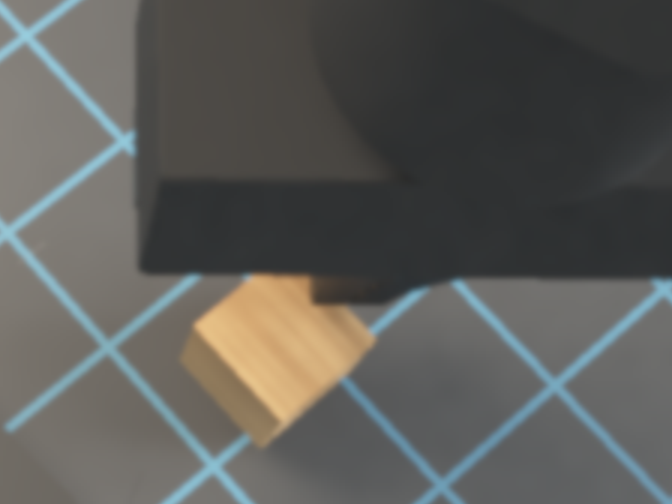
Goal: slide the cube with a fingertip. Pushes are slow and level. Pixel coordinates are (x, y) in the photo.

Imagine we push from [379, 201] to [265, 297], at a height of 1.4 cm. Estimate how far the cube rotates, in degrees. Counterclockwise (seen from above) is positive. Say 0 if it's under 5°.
44
